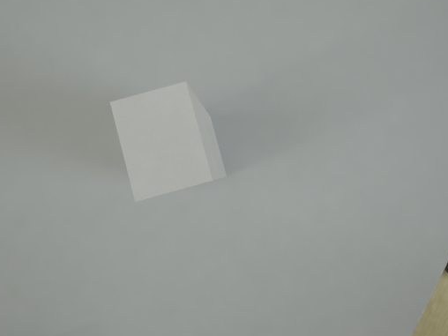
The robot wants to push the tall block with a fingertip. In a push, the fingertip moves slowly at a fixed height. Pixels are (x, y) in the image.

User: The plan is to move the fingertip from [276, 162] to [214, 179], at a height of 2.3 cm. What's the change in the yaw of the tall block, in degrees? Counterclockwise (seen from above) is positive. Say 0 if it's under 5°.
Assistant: -16
